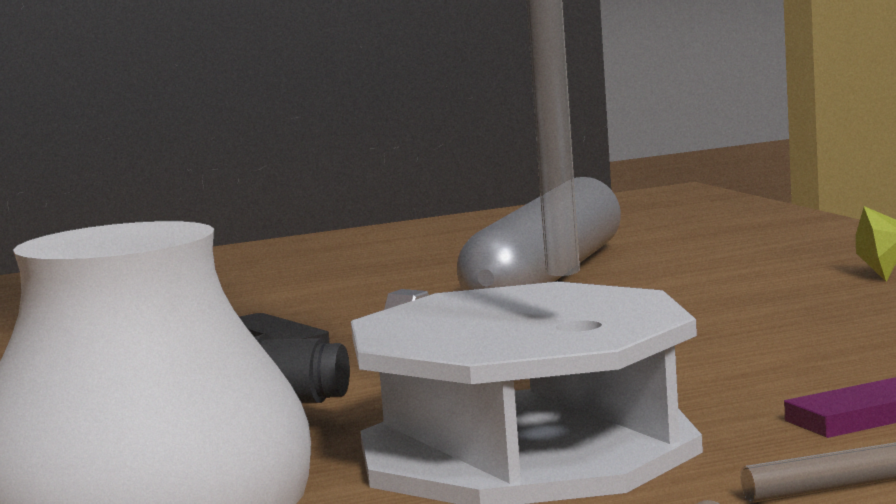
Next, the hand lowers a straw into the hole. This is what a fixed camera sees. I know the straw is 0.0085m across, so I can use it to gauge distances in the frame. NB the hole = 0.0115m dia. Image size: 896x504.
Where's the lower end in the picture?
(562,270)
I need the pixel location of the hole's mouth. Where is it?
(578,326)
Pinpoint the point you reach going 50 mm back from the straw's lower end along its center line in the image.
(549,71)
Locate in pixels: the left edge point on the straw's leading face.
(545,271)
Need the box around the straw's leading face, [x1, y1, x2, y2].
[545, 265, 579, 275]
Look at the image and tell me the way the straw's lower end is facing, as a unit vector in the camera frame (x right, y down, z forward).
[0.08, 0.96, 0.28]
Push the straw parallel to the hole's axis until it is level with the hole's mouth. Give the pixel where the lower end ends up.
(566,324)
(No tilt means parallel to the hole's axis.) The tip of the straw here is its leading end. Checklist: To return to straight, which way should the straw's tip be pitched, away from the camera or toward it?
The tip should be pitched 5.6° toward the camera.
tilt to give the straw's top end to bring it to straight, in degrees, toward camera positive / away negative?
-5.6°
